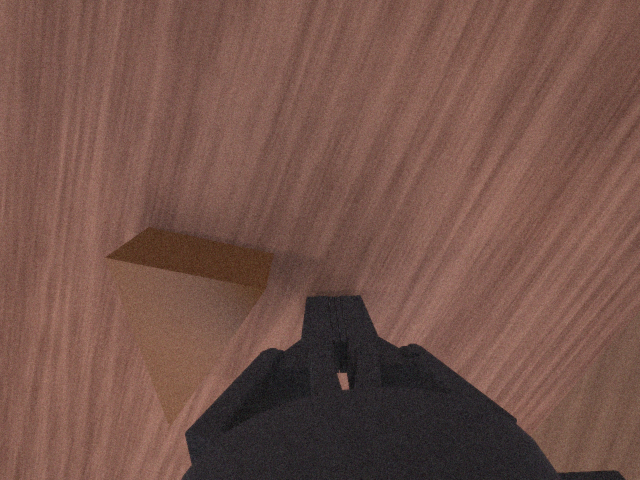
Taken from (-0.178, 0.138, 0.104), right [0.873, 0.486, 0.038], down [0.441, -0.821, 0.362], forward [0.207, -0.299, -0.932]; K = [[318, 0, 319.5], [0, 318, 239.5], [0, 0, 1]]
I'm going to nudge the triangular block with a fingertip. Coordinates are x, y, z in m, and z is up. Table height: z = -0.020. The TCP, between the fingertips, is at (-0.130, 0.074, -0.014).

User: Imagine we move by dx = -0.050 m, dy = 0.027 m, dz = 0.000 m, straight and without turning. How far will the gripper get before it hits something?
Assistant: About 0.021 m

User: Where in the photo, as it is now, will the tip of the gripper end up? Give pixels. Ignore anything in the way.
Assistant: (254, 203)

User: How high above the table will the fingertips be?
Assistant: 0.006 m
